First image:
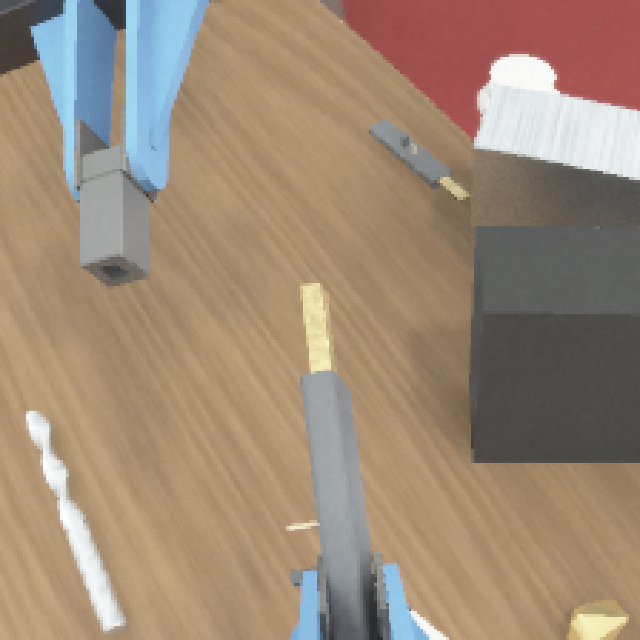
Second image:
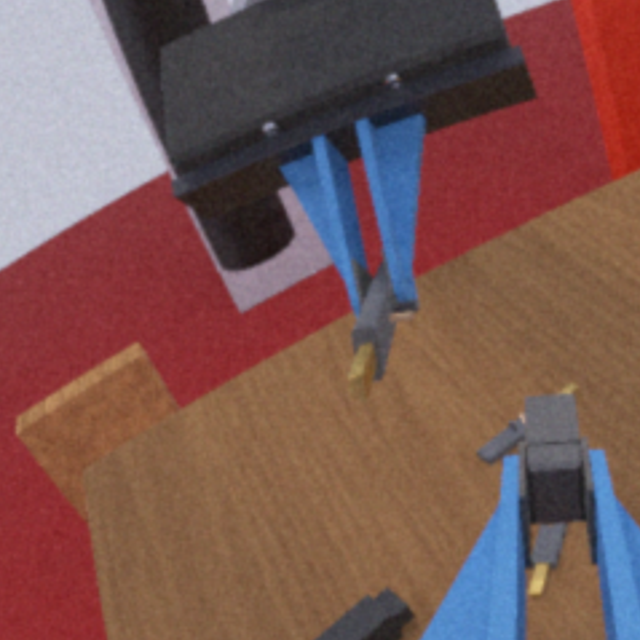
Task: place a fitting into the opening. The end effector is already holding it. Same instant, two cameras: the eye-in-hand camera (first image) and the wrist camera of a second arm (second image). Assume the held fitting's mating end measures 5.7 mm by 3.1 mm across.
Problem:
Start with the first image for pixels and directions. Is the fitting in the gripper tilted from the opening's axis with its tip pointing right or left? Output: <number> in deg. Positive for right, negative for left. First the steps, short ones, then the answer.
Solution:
Tip at (313, 290)
50 mm back along its center line: (353, 608)
If it were straight, that would be at (341, 609)
The difference has a component of 12.2 px right
At about 6.92 px/mm, that's 12.2 / 6.92 = 1.8 mm
Its back end leans asin(1.8 / 50) = 2° that way, so its tip points left
=> -2
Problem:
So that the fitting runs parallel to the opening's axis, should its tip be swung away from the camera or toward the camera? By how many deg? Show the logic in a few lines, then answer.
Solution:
If it were straight, the fitting would be seen about 65° from end-on
It's seen about 64° from end-on
Its back end leans 65 - 64 = 1° toward the camera, so its tip points away from the camera
=> Toward, 1°
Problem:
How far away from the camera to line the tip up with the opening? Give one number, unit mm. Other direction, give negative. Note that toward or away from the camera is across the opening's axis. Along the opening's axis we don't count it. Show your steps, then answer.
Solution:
The first image: tip at (313, 290), opening at (114, 272)
The second image: tip at (357, 388), opening at (551, 422)
Let g be the gap along the axis, d the offset away from the first image's camera, and s the offset to the right in the first image
s ≈ 32.6 mm
In the first image it looks 3.1 mm out along the axis: 0.89 g + 0.46 d - 0.05 s = 3.1
In the second image it looks 9.2 mm out along the axis: 0.46 g - 0.82 d - 0.33 s = 9.2
Solving: g = 13.9 mm, d = -16.6 mm
=> 16.6
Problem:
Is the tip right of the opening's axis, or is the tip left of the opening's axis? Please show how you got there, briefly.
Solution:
Tip at (313, 290), opening at (114, 272)
Gap along the axis ≈ 13.8 mm
Pushed straight in, it lands at (307, 214)
Its miss has a component of 195.0 px right
Scale that way ≈ 5.98 px/mm
Offset = 195.0 / 5.98 = 32.6 mm
=> Right
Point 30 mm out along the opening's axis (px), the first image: (117, 432)
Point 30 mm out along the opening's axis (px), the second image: (547, 355)
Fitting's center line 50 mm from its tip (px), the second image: (384, 301)
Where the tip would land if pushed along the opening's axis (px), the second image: (344, 421)
